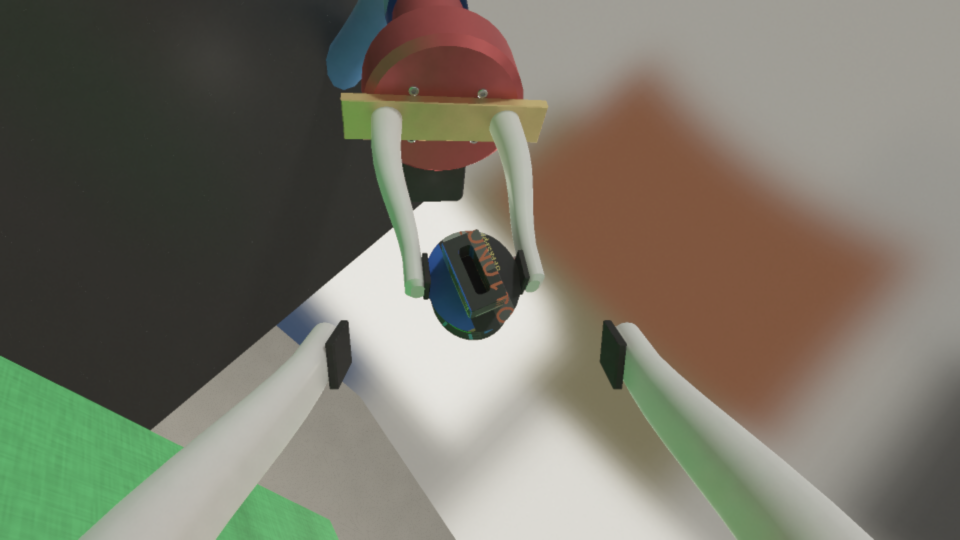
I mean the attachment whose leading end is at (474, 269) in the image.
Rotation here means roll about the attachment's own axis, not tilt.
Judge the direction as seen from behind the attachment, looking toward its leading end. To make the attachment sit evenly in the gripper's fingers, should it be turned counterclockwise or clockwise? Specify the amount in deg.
18 deg counterclockwise
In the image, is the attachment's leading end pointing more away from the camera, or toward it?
toward
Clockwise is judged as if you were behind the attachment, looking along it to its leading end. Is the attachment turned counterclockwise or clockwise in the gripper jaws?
clockwise
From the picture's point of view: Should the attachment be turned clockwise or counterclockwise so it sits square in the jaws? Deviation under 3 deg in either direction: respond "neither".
clockwise
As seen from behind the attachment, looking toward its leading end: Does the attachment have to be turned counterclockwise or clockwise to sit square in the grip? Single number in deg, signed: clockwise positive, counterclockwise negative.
-18
